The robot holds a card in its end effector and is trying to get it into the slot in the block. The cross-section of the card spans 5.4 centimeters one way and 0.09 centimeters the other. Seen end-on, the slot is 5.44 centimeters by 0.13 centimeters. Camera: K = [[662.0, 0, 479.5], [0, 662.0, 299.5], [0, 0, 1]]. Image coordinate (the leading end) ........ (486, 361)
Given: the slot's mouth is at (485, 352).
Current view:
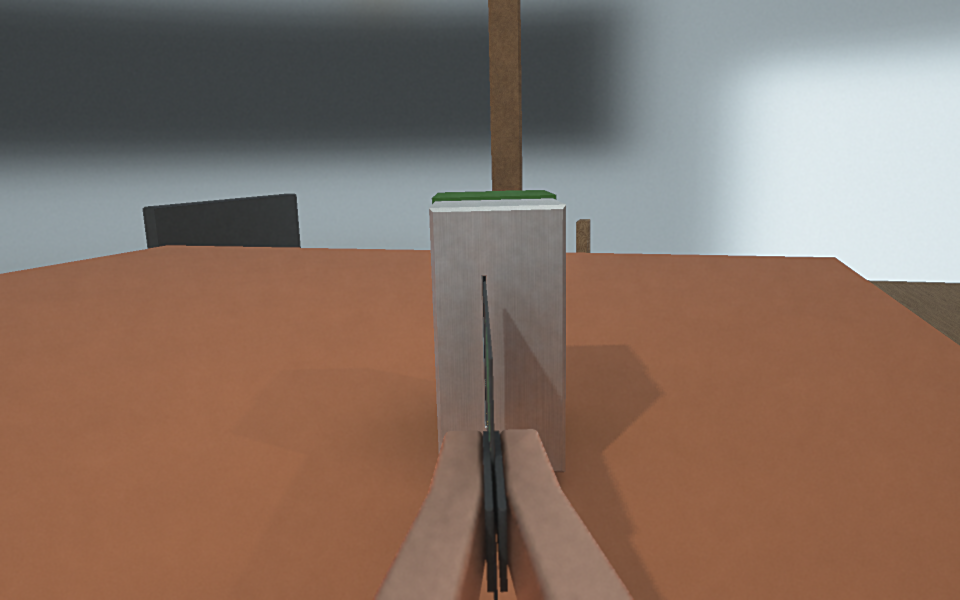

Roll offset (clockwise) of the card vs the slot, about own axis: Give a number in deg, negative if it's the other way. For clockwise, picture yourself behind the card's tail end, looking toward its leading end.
0

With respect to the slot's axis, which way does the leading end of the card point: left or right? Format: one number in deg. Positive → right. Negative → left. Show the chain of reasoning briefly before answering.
Leading end at (486, 361)
50 mm back along its center line: (489, 418)
If it were straight, that would be at (490, 418)
The difference has a component of 0.5 px left
At about 3.86 px/mm, that's 0.5 / 3.86 = 0.1 mm
Its tail end leans asin(0.1 / 50) = 0° that way
Answer: 0

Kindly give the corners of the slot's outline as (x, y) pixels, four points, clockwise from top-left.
(482, 279), (486, 278), (489, 423), (485, 423)

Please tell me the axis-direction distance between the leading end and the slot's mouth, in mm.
10.2 mm

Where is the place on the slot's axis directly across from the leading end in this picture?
(486, 361)

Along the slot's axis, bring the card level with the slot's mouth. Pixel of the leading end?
(485, 352)
